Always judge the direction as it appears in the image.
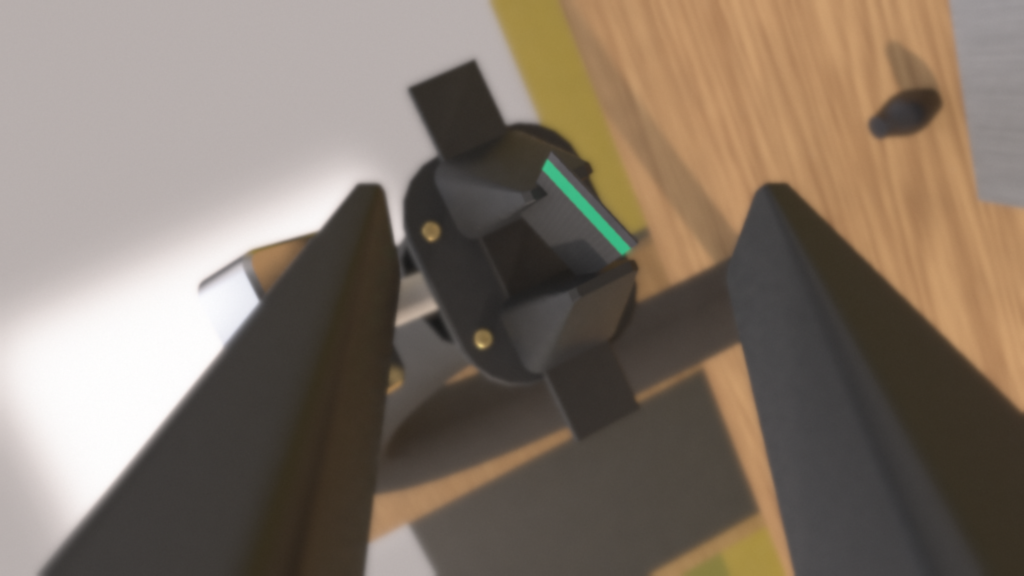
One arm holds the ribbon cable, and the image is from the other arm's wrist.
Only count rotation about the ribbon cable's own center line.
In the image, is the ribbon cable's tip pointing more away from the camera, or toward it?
toward
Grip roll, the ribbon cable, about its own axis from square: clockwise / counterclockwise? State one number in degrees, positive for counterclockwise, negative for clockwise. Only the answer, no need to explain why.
16
